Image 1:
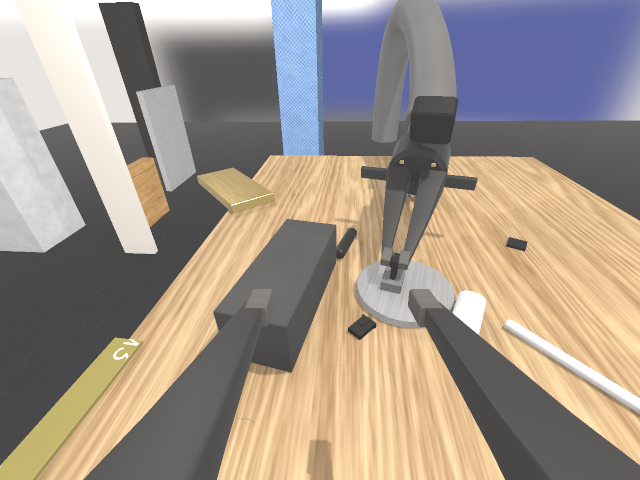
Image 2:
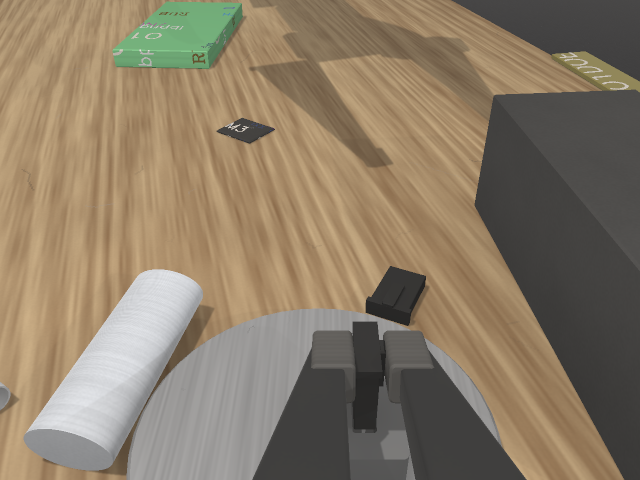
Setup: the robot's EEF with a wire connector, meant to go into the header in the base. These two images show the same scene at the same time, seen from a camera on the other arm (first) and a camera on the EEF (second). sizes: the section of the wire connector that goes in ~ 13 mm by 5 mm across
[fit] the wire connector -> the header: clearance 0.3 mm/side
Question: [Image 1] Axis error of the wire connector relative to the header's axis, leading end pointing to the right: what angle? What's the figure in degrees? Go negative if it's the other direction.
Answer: 0
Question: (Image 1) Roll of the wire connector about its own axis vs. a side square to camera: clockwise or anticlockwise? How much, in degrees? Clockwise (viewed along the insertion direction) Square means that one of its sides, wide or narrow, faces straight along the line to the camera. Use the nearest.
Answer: Can't tell exactly from this view: somewhere between 16° clockwise and 11° anticlockwise. A closer look or another angle would help.
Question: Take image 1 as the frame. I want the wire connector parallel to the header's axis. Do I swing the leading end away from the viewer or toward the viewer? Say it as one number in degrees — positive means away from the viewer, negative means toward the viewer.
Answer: 0
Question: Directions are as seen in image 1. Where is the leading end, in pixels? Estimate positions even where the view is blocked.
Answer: [393, 274]
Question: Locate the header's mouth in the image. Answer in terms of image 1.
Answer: [393, 275]
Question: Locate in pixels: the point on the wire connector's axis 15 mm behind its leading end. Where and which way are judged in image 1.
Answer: [395, 262]
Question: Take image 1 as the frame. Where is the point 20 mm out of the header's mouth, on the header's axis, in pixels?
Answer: [395, 258]
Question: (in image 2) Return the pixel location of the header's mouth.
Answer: [363, 408]
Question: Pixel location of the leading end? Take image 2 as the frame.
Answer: [363, 406]
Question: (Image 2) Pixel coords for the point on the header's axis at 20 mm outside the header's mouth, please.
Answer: [366, 348]
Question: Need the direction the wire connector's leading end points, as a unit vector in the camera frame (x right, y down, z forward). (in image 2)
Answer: [0.00, 0.81, 0.59]
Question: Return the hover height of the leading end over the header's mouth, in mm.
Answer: 0.6
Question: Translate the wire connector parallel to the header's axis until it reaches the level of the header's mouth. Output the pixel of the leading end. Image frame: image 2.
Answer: [363, 408]
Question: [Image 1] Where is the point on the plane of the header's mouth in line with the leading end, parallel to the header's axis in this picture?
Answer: [393, 275]
